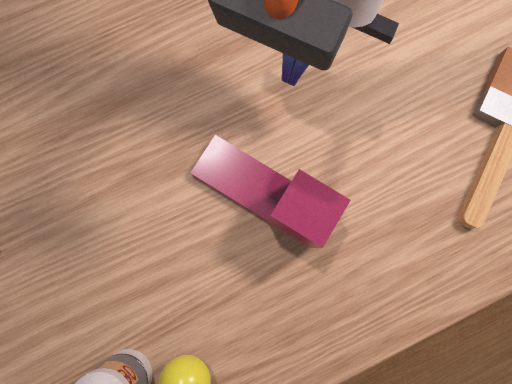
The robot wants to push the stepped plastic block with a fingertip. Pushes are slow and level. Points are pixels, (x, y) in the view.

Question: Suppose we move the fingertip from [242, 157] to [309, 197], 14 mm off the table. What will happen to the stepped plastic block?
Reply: It slides, and turns clockwise by about 30° (seen from above).
